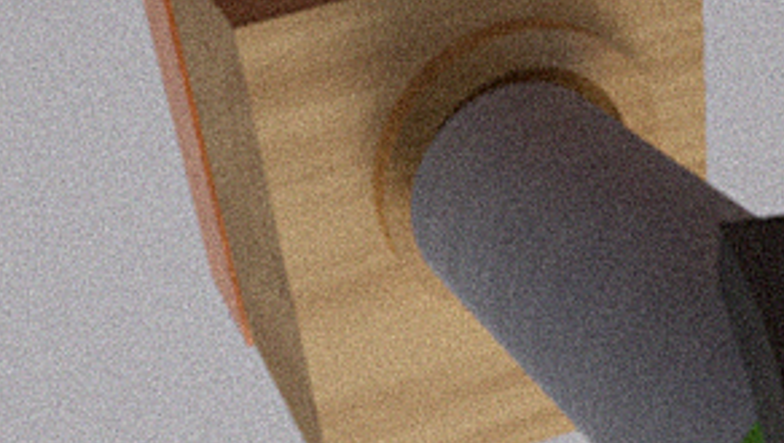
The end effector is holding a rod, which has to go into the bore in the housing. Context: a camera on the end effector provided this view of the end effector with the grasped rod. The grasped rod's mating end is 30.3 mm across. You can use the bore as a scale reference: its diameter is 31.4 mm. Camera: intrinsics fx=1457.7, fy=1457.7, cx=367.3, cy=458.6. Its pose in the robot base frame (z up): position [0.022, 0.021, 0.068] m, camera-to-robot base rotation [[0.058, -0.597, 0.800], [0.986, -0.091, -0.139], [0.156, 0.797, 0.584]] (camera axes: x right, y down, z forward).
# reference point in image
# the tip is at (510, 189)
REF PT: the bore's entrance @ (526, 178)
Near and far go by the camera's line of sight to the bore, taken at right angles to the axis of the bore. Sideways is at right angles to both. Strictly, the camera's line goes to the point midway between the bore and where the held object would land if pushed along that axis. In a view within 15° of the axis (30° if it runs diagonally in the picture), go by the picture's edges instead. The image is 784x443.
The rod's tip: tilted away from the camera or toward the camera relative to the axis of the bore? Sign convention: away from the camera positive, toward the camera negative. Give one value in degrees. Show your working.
If it were straight, the rod would be seen about 32° from end-on
It's seen about 33° from end-on
Its back end leans 33 - 32 = 1° away from the camera, so its tip points toward the camera
Answer: -1
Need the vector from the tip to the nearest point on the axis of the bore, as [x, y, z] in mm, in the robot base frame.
[1.5, 3.9, 1.7]
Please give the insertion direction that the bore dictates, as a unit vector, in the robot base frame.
[0.93, -0.36, 0.00]
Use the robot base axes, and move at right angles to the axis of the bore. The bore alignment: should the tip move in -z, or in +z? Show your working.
Move down in the image ≈ -2.5 mm, along [-0.30, -0.77, 0.57]
Move away from the camera ≈ 3.8 mm, along [0.20, 0.53, 0.82]
z: -2.5 × 0.57 + 3.8 × 0.82 = 1.7 mm
Answer: +z
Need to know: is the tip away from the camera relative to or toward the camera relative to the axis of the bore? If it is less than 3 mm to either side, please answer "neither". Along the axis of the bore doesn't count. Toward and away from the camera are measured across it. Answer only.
toward
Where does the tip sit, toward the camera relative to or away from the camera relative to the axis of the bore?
toward
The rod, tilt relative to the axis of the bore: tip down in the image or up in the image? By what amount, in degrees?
2° down
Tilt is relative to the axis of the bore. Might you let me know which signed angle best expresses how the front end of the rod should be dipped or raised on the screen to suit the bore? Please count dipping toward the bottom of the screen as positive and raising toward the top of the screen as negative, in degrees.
-2°
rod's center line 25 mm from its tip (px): (596, 263)
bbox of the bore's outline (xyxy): [418, 67, 629, 281]
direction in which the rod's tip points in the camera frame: [-0.34, -0.51, 0.79]
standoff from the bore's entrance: 4.9 mm
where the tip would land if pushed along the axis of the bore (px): (496, 175)
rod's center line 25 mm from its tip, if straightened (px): (588, 266)
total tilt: 2°
